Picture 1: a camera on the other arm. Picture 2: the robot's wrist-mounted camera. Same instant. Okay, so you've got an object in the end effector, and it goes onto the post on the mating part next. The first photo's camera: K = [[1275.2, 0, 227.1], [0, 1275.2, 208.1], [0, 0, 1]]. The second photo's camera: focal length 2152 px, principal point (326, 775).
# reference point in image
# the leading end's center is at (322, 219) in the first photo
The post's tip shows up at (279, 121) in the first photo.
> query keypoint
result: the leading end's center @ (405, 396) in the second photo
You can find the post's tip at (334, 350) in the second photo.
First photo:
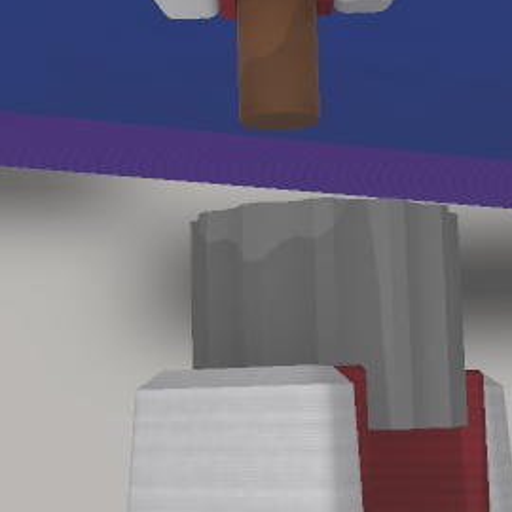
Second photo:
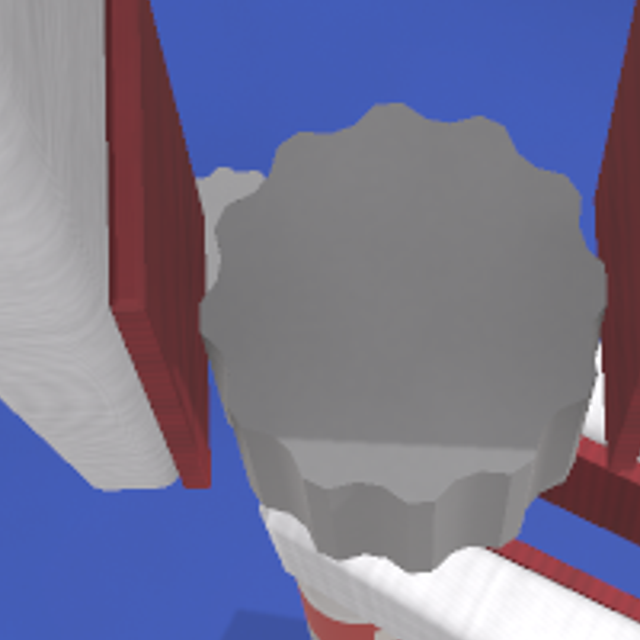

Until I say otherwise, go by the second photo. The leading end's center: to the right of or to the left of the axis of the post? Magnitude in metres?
Right, 0.0047 m
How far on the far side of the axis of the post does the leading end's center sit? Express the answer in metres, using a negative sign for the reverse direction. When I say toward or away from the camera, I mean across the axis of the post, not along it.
-0.0071
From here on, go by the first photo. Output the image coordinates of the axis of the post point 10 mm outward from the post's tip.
(282, 223)
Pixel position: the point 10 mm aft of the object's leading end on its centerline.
(326, 330)
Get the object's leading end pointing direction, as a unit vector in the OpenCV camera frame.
[-0.02, -0.99, 0.16]
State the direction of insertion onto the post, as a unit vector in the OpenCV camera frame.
[-0.02, -0.99, 0.16]
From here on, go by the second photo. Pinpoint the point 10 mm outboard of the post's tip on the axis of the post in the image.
(328, 302)
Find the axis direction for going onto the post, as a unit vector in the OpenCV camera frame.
[0.04, 0.12, 0.99]
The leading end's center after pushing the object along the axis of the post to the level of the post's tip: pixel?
(406, 441)
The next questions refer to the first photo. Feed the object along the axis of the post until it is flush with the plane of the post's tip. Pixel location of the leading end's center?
(318, 101)
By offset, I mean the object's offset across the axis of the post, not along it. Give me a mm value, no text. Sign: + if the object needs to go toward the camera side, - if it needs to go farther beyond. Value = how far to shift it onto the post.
-7.6
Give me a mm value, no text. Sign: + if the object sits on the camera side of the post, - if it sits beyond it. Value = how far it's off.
7.6
